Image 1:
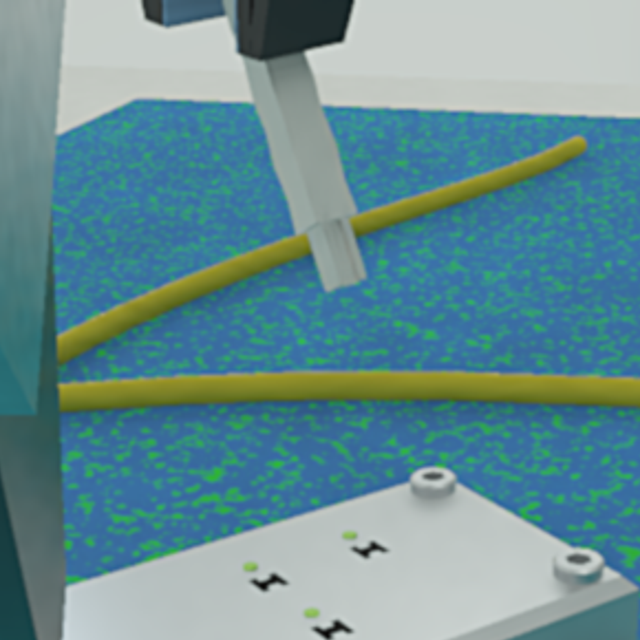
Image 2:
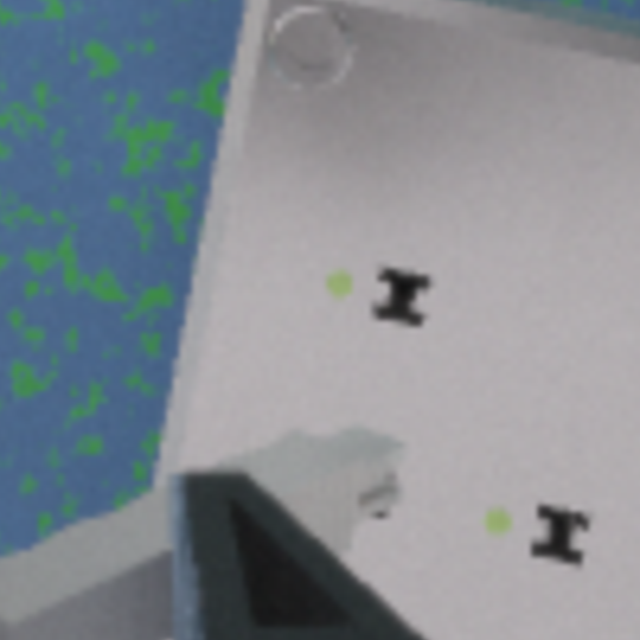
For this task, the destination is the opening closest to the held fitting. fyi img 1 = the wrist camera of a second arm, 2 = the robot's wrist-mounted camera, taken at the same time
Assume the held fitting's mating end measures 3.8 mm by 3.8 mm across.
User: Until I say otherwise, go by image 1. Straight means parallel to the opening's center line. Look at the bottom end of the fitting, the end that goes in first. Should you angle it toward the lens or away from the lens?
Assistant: away
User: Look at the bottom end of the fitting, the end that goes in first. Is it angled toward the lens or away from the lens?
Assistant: toward
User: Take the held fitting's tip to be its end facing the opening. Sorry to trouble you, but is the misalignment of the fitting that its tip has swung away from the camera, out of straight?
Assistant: No
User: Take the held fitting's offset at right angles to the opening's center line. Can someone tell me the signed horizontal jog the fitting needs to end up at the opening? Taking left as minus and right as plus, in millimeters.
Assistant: +1.5 mm
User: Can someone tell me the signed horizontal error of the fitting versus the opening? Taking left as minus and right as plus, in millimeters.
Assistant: -1.5 mm
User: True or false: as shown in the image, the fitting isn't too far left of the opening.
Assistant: False
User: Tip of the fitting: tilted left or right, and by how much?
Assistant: Right by 16°
